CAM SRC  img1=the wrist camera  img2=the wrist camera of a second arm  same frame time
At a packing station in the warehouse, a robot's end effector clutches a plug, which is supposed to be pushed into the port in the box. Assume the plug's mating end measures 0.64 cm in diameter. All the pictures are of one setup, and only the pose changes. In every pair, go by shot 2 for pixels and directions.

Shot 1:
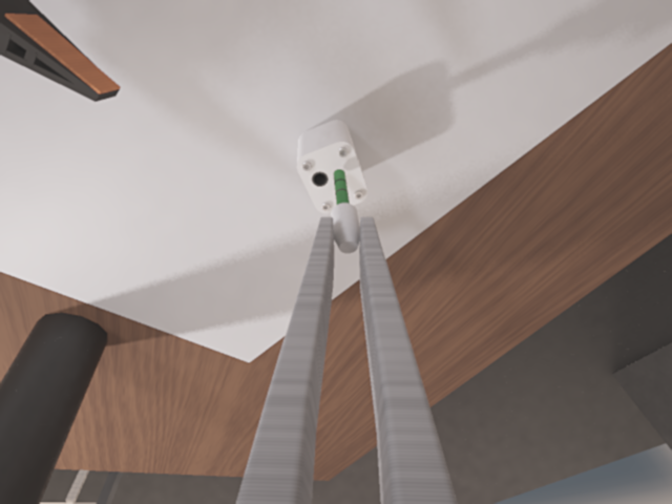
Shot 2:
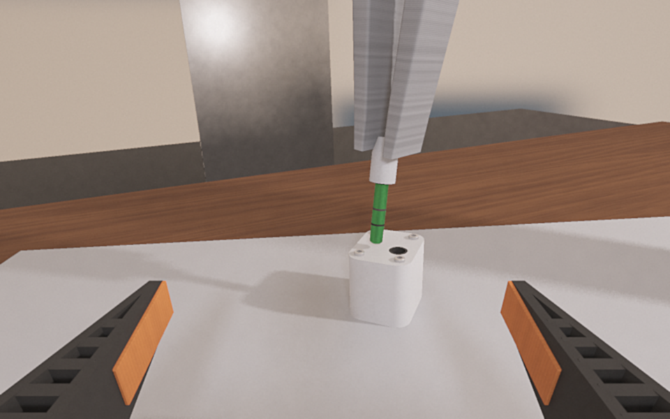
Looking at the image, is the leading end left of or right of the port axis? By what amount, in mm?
Left, 11 mm

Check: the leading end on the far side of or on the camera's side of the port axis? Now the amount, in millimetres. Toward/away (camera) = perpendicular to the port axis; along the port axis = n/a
Far side, 2 mm

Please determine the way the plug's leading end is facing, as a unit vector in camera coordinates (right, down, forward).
[-0.08, 0.97, 0.23]

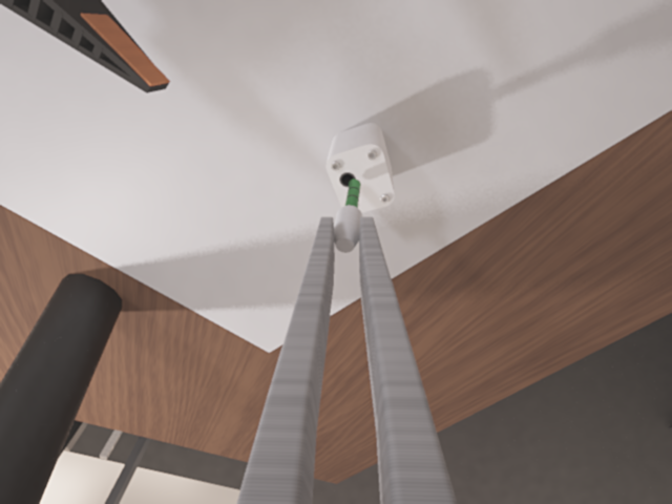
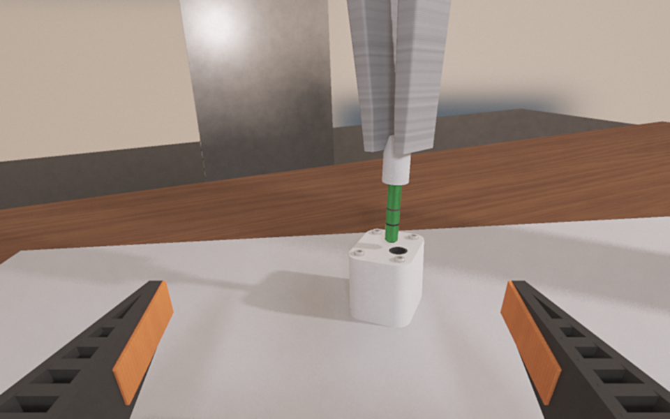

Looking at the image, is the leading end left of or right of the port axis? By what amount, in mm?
Left, 3 mm

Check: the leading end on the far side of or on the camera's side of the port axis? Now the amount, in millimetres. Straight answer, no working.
Far side, 2 mm

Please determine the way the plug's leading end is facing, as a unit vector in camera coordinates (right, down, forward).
[-0.02, 0.94, 0.35]
